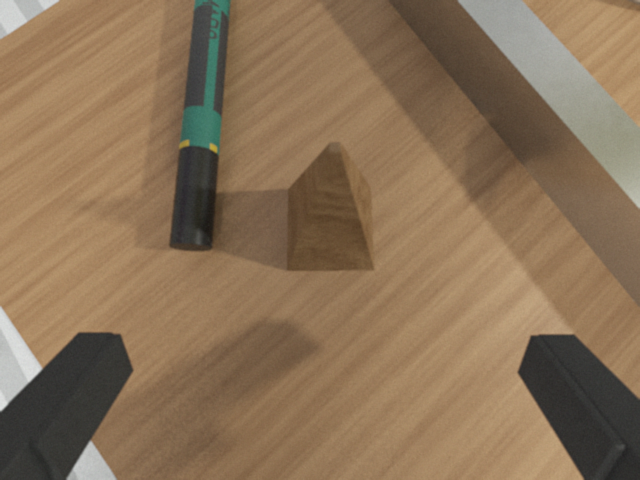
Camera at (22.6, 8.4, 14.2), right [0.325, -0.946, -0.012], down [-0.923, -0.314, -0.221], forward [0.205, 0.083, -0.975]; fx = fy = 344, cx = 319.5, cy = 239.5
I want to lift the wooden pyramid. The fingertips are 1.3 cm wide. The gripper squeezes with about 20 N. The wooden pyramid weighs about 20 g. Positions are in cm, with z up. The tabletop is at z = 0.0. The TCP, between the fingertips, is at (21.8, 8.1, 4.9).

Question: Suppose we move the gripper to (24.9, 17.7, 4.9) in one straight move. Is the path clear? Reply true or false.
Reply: false

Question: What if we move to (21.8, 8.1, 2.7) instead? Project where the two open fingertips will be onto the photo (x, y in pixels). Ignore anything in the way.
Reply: (166, 345) and (483, 346)

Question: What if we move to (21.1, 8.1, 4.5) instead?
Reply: (125, 374) and (509, 376)

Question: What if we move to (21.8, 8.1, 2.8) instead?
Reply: (163, 344) and (484, 346)

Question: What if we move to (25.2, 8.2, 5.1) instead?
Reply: (175, 228) and (548, 228)

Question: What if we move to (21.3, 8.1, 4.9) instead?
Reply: (120, 370) and (518, 372)
